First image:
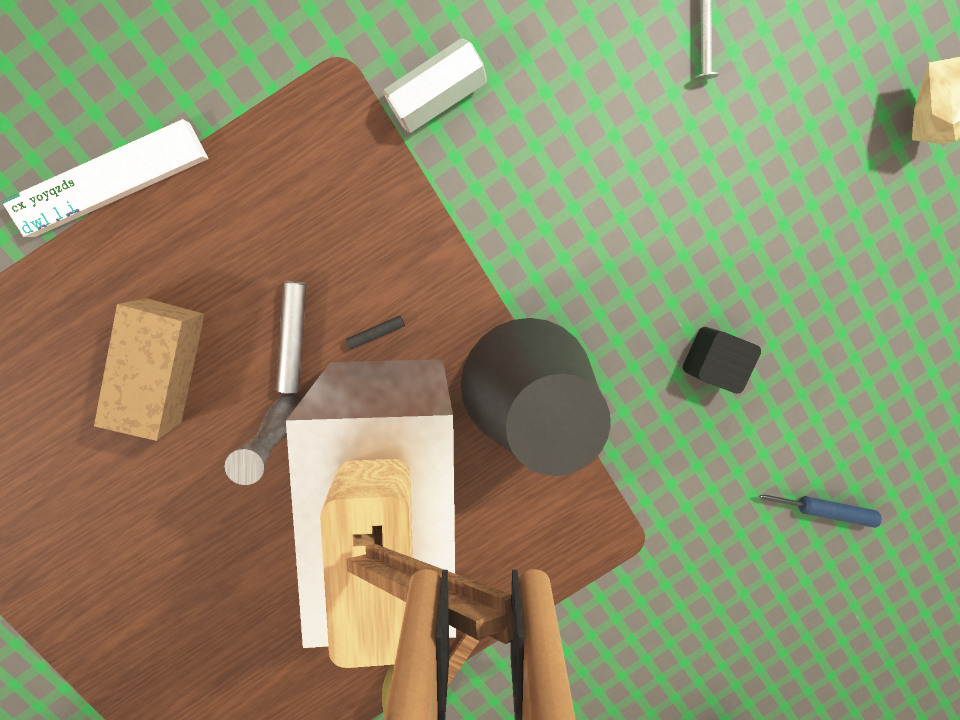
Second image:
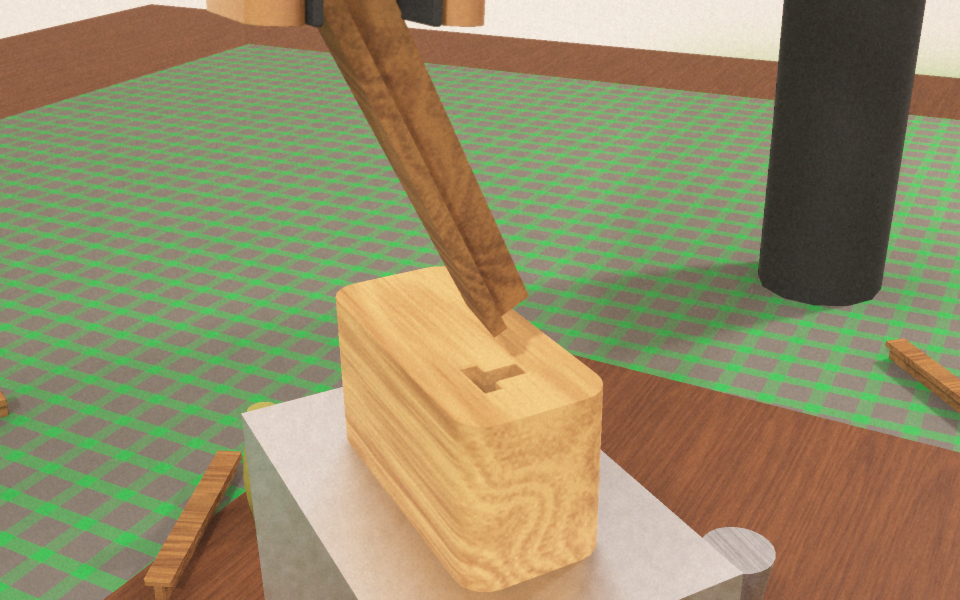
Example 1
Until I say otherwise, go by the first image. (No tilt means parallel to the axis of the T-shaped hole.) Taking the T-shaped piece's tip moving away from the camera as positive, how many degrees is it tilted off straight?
24.1°

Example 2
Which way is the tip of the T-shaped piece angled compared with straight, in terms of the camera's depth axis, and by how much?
Away from the camera, 24.1°

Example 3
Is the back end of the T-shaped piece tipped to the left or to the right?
right

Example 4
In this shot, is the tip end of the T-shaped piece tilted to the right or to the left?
It's tilted to the left.

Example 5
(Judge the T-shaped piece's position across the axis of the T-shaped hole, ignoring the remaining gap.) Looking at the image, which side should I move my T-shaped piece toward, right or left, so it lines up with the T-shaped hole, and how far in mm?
Right, 1.2 mm

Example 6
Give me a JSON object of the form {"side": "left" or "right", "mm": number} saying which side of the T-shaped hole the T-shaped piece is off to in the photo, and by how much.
{"side": "left", "mm": 1.2}

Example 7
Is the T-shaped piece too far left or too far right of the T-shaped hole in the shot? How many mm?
Left, 1.2 mm
